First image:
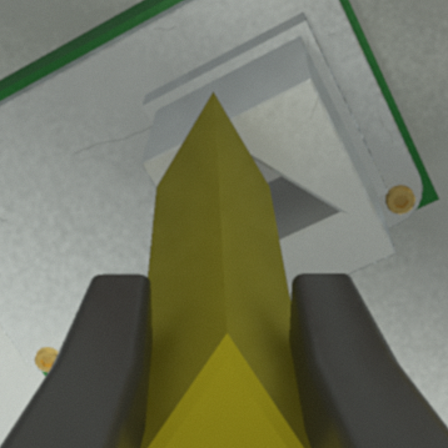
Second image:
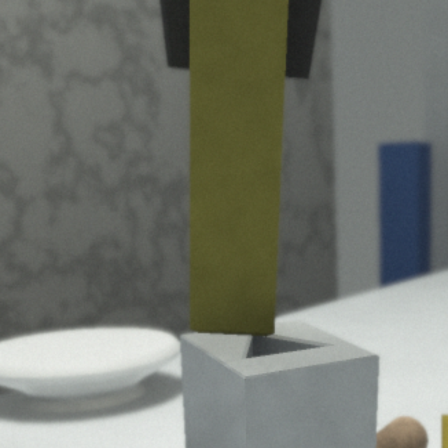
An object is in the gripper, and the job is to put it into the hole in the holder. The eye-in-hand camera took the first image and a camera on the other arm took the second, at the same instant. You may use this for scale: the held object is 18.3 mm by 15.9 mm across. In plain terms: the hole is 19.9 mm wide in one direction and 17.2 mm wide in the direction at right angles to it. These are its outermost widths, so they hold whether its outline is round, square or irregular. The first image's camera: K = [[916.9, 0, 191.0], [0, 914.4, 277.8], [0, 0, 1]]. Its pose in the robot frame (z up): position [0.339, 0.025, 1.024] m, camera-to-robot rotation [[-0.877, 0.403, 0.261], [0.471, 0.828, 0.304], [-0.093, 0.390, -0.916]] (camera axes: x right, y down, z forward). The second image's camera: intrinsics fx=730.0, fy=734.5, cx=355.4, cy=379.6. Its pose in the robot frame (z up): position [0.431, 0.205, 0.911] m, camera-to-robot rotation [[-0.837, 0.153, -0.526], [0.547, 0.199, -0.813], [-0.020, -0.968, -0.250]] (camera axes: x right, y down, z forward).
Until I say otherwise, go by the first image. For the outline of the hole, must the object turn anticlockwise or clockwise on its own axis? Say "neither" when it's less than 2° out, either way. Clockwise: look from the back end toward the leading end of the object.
Anticlockwise
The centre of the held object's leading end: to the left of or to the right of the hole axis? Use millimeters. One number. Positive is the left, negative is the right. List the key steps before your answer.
Leading end at [212, 153], hole at [270, 210]
Gap along the axis ≈ 0.6 mm
Pushed straight in, it lands at [213, 152]
Its miss has a component of 58.2 px to the left
Scale that way ≈ 6.16 px/mm
Offset = 58.2 / 6.16 = 9.4 mm
=> 9.4
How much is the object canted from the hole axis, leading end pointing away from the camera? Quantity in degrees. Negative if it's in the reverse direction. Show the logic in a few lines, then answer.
Leading end at [212, 153]
50 mm back along its center line: [220, 311]
If it were straight, that would be at [199, 305]
The difference has a component of 5.4 px further from the camera
At about 7.79 px/mm, that's 5.4 / 7.79 = 0.7 mm
Its back end leans asin(0.7 / 50) = 1° that way, so its leading end points nearer to the camera
=> -1
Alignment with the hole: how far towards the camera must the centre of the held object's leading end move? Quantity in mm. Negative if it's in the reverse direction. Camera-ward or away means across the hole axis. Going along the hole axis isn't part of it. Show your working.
The first image: leading end at [212, 153], hole at [270, 210]
The second image: leading end at [233, 329], hole at [276, 344]
Let g be the gap along the axis, d the offset away from the first image's camera, and s the offset to the right in the first image
s ≈ -9.5 mm
In the first image it looks -9.7 mm out along the axis: 0.39 g + 0.92 d + 0.07 s = -9.7
In the second image it looks 3.3 mm out along the axis: 0.96 g - 0.28 d = 3.3
Solving: g = 0.5 mm, d = -10.0 mm
=> -10.0
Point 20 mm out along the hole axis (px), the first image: [274, 264]
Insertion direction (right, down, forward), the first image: [0.05, -0.46, 0.89]
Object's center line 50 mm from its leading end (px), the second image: [239, 89]
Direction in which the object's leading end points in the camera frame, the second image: [-0.08, 0.94, 0.33]
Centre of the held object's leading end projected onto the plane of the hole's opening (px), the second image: [234, 331]
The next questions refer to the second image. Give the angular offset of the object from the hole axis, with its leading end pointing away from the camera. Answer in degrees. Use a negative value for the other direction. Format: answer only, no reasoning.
1
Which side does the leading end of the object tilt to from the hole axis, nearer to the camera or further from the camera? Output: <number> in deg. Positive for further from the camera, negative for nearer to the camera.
1
